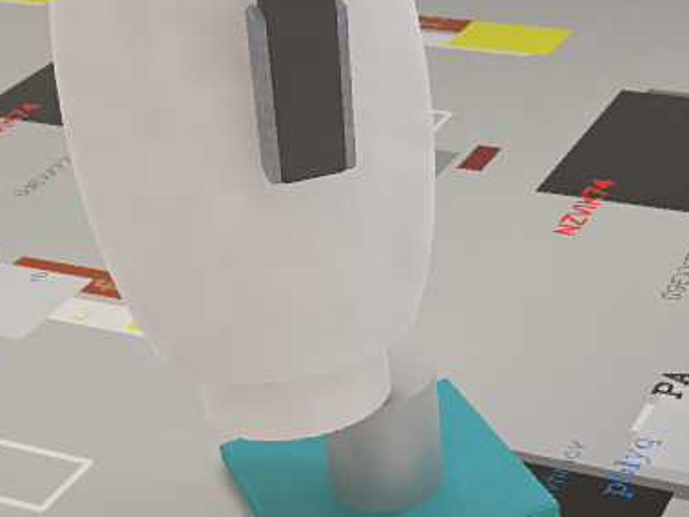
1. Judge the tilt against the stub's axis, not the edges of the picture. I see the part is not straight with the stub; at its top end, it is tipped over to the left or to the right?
It is tipped to the left.
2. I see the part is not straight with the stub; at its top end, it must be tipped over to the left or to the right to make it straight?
It must be tipped to the right.
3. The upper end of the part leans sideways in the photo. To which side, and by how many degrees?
Left, 2°
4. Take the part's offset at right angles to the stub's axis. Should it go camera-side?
No.
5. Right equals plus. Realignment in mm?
13.2 mm
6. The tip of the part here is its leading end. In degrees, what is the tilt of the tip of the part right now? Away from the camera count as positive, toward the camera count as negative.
-8°
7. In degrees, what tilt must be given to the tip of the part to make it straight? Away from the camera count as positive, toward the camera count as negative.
+8°
